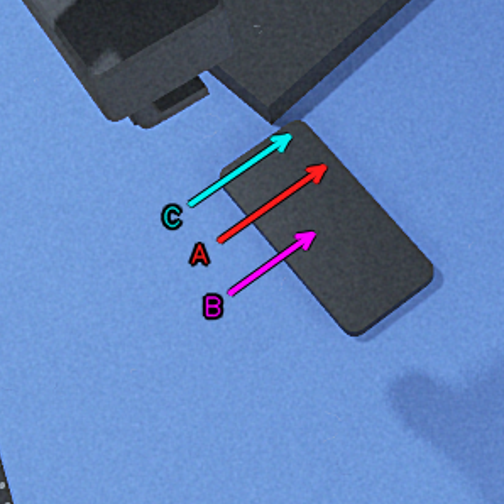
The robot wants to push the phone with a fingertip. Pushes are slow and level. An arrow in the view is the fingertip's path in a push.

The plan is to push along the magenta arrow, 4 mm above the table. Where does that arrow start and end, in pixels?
From [230, 292] to [312, 234]

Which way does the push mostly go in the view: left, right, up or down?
right

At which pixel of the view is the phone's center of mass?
[325, 224]

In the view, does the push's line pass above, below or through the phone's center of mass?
Through it

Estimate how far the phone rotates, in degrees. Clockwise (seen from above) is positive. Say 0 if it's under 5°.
0
